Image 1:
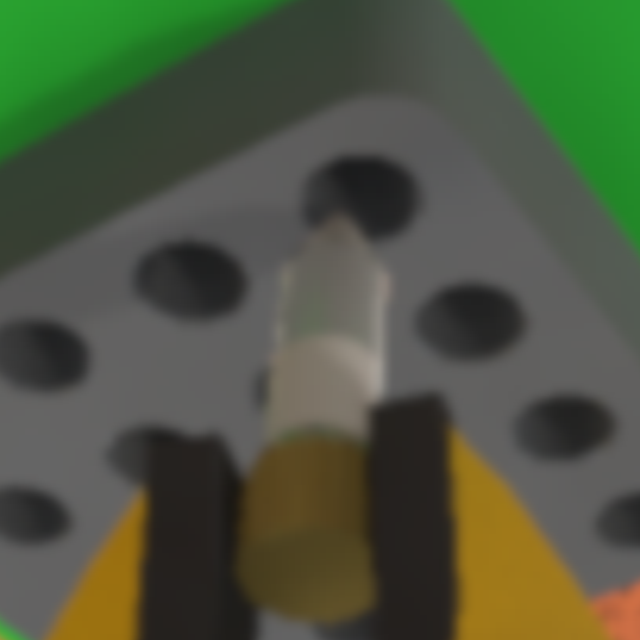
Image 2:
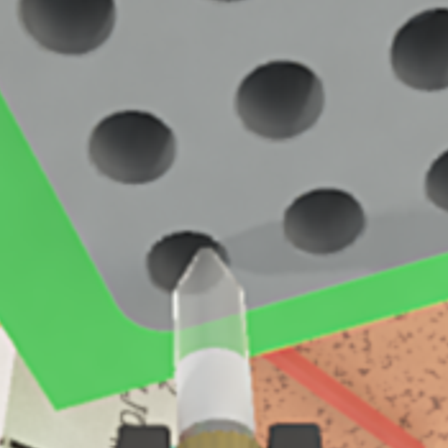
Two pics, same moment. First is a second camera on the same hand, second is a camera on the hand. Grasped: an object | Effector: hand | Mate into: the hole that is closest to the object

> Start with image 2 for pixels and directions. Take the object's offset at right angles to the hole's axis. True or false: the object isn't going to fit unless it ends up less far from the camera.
False

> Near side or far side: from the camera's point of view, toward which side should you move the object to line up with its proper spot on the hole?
Far side

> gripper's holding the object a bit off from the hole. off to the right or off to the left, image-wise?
to the right

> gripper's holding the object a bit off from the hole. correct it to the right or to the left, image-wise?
to the left

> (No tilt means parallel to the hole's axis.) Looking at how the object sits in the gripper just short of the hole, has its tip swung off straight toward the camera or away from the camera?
Its tip has swung 6° toward the camera.

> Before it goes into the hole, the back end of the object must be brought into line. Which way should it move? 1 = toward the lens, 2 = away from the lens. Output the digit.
1
